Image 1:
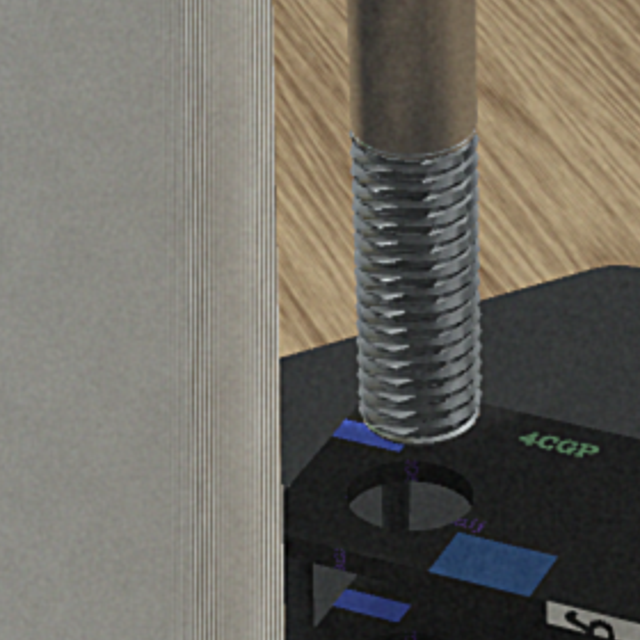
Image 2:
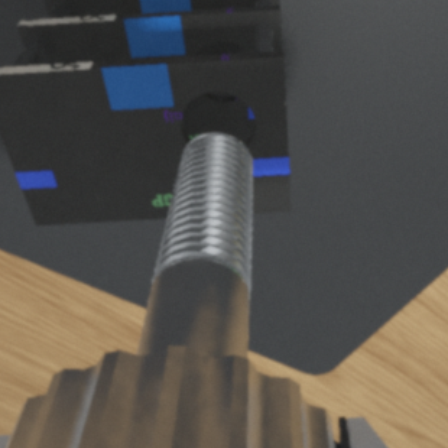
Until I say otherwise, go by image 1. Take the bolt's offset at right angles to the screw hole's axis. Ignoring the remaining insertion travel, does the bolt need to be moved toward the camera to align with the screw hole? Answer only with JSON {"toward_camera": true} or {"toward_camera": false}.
{"toward_camera": true}
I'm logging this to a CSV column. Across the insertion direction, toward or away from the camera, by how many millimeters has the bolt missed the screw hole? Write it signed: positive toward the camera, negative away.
-3.4
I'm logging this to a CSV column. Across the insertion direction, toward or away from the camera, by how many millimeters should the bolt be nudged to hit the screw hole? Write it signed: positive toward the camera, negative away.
3.4
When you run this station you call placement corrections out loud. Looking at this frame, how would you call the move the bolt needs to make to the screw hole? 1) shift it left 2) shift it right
1
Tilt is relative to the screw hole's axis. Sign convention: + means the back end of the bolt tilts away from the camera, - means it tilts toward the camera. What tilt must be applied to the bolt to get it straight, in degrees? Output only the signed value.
+4
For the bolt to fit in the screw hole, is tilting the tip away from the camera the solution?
No
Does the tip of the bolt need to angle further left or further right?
Further left
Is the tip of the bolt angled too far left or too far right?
Too far right
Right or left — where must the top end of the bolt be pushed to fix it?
It must be pushed to the right.
